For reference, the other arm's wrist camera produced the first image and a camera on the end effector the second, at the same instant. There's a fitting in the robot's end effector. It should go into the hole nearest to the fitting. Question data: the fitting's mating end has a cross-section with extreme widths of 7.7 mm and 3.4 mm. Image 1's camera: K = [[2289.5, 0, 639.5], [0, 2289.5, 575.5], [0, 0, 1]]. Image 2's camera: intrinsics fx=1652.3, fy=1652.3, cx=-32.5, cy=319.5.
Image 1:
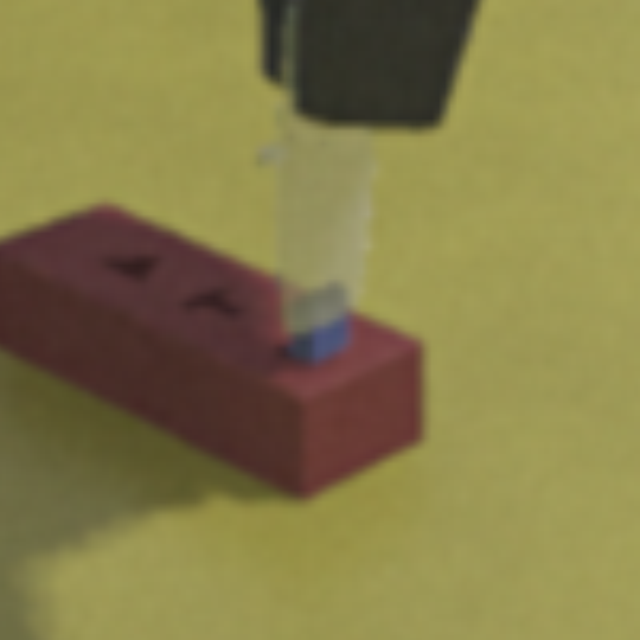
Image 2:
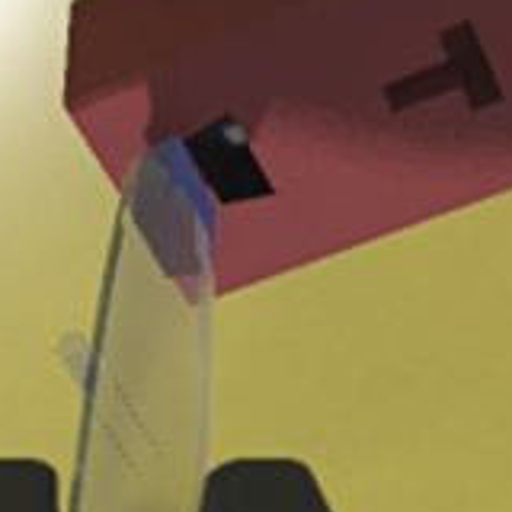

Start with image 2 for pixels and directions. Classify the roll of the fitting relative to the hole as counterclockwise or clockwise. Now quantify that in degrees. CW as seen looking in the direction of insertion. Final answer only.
clockwise, 1°

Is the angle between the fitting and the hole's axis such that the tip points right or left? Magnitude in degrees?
right, 4°

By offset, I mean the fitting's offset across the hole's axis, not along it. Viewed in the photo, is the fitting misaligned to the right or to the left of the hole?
Left

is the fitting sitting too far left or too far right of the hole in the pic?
too far left
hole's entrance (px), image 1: (309, 346)
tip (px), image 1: (320, 349)
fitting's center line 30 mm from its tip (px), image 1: (327, 134)
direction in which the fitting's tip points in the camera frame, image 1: [-0.11, 0.80, 0.59]
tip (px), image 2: (176, 176)
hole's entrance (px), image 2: (227, 163)
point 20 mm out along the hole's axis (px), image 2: (237, 337)
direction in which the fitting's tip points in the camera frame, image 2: [0.16, -0.66, 0.73]
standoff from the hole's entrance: 0.0014 m
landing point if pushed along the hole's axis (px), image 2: (176, 166)
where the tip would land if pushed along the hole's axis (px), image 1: (320, 359)
